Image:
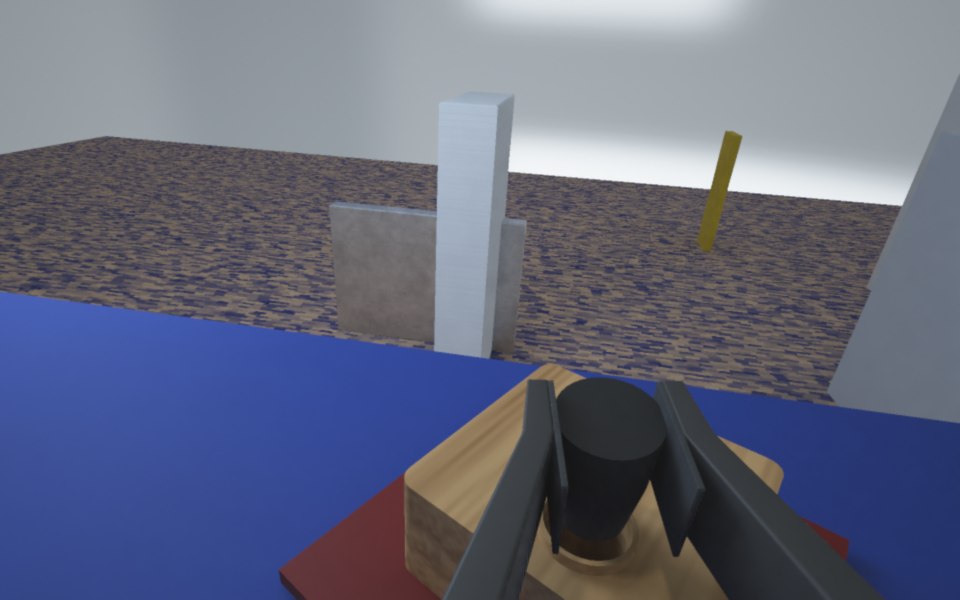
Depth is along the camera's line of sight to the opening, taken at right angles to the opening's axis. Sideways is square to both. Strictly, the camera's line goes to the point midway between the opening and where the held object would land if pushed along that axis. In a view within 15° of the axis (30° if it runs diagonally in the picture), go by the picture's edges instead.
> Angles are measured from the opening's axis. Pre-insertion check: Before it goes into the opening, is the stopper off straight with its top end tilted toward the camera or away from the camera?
Its top end is tilted 9° toward the camera.
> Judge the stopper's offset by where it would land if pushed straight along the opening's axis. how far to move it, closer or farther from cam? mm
closer, 0.9 mm
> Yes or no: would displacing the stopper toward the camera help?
Yes
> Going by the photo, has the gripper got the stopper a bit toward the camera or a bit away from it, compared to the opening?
A bit away from the camera, 0.9 mm.
